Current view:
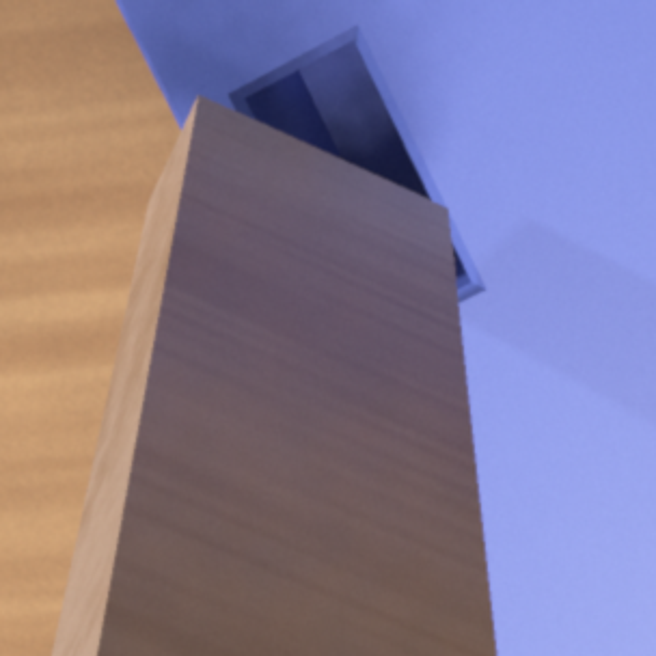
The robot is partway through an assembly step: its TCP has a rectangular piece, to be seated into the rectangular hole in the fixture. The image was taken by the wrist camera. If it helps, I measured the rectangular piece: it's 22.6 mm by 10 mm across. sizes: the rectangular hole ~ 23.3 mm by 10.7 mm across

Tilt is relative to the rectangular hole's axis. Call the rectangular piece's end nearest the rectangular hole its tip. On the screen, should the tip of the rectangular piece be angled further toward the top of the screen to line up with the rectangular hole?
No
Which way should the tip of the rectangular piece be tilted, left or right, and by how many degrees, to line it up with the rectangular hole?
Right, 6 degrees
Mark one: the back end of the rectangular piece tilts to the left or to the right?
right
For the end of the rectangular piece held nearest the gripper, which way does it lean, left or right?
right
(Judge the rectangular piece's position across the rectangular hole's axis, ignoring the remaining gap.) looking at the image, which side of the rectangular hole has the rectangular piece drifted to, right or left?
left
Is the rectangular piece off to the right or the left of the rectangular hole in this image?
The left
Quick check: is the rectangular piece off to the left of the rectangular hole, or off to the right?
It's off to the left.
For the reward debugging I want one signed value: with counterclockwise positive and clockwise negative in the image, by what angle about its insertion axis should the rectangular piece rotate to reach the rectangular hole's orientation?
-36°
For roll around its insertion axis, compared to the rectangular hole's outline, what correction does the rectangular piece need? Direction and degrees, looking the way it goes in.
Clockwise 36°
